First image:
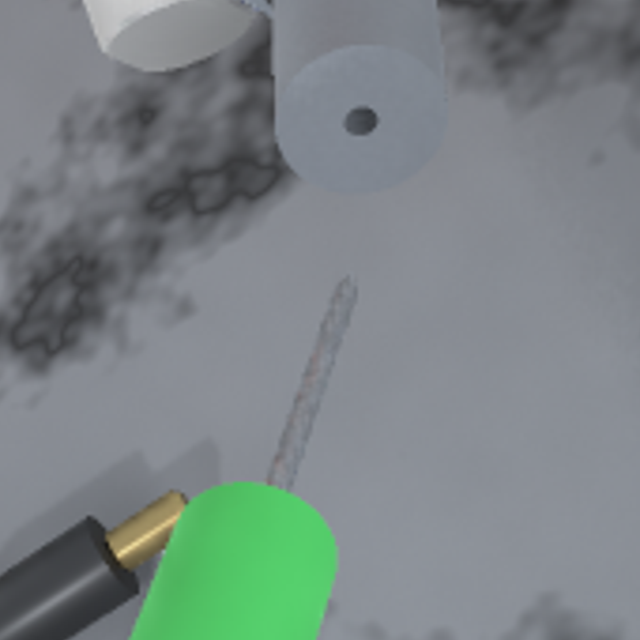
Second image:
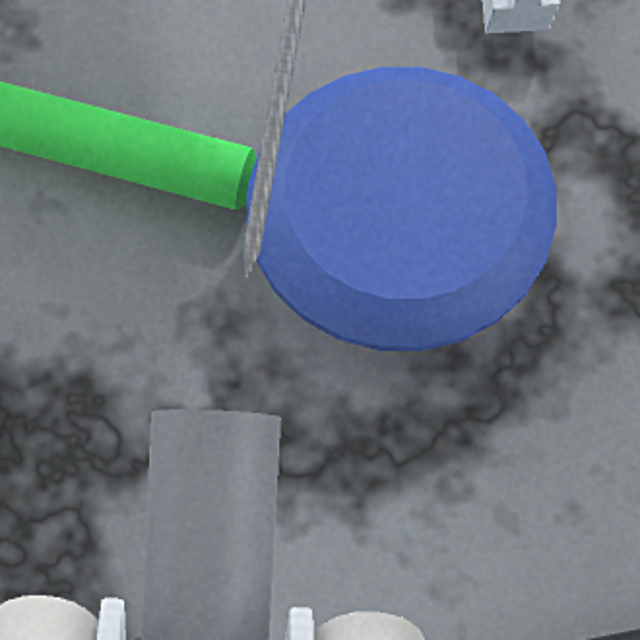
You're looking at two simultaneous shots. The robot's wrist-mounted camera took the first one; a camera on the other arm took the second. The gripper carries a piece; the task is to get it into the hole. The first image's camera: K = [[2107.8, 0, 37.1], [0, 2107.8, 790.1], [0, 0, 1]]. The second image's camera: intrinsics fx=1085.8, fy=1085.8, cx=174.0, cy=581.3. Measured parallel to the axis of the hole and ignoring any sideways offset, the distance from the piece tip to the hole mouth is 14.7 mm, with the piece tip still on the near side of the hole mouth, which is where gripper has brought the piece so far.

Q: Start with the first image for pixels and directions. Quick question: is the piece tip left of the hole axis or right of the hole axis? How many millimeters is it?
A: 1 mm left

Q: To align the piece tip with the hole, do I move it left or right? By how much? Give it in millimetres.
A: 1 mm right

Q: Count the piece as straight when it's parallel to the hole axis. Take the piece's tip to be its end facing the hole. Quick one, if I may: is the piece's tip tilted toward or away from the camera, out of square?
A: Away

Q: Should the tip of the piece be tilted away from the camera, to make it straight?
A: No

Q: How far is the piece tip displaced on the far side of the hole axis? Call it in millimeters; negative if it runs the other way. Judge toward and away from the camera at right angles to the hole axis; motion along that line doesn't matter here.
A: 3

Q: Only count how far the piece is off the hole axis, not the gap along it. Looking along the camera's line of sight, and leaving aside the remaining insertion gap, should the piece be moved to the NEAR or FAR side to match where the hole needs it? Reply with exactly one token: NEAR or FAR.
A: NEAR

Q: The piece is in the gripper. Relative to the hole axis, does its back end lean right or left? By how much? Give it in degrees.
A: 12 degrees left

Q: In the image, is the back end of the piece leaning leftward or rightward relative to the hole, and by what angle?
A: Leftward, 12°

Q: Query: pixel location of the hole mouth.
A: [361, 121]

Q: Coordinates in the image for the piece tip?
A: [352, 274]

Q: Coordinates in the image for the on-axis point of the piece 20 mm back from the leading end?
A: [300, 421]

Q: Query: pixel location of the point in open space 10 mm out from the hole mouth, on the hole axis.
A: [366, 198]

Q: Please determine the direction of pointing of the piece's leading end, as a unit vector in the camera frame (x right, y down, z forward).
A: [0.28, -0.68, 0.68]

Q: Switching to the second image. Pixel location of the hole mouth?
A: [215, 415]

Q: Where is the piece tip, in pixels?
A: [246, 277]

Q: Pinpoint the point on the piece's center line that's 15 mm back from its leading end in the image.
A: [273, 125]

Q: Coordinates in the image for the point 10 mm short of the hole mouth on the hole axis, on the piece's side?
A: [220, 317]

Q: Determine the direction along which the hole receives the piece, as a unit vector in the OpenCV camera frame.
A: [-0.05, 1.00, 0.09]

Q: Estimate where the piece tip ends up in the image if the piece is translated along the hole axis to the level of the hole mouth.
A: [239, 417]

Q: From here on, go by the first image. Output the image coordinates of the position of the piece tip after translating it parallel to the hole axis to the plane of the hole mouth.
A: [346, 159]

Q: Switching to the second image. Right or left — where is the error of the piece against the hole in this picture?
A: Right

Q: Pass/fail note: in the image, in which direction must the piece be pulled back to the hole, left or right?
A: Left
